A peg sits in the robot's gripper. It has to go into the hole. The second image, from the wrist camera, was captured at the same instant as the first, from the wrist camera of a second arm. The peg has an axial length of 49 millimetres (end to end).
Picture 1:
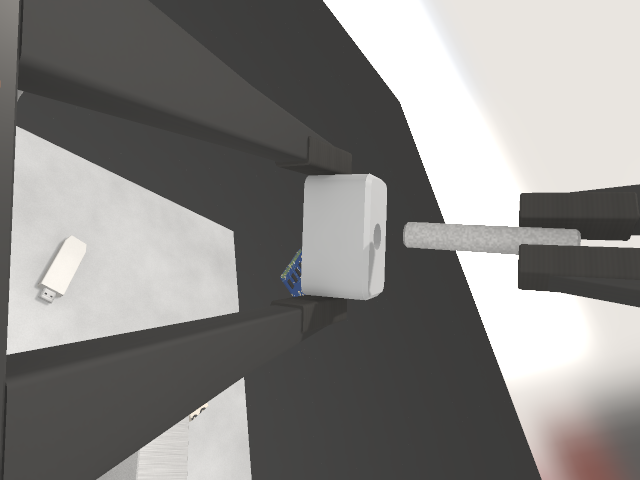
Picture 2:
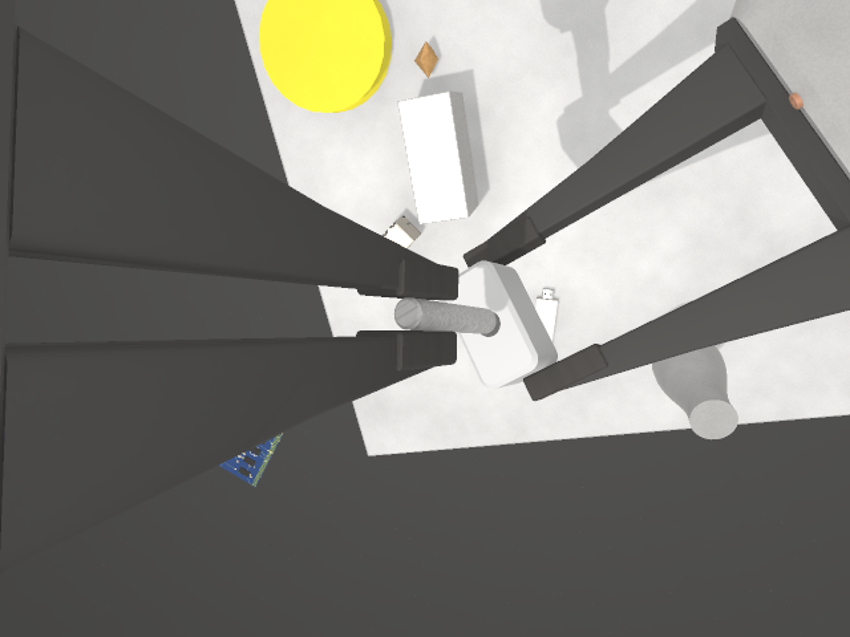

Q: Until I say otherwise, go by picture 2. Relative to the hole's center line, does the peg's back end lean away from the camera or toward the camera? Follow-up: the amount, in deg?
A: 0°
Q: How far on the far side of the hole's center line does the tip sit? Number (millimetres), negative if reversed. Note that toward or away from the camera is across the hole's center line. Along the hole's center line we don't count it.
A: -3.5
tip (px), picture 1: (405, 234)
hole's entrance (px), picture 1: (377, 236)
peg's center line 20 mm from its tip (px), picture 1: (469, 238)
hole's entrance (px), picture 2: (488, 323)
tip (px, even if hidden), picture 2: (485, 321)
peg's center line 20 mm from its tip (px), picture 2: (457, 318)
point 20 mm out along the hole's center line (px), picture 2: (462, 323)
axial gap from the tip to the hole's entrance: 10.4 mm
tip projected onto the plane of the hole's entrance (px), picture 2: (497, 321)
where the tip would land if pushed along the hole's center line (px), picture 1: (374, 233)
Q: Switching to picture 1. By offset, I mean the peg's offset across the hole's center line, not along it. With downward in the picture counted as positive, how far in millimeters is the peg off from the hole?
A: -1.0 mm
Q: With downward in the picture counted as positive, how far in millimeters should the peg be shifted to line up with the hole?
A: +1.0 mm
